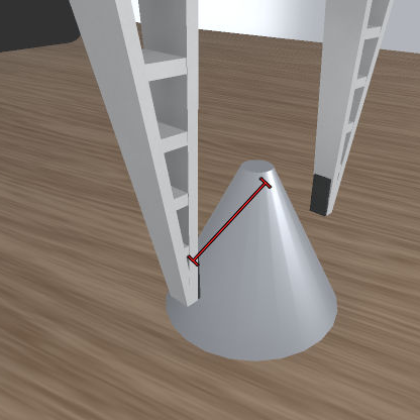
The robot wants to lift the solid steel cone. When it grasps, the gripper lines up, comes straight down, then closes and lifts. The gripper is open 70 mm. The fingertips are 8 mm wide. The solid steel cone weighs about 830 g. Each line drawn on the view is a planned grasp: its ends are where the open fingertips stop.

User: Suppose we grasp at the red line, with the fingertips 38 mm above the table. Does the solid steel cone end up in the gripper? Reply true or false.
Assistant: false
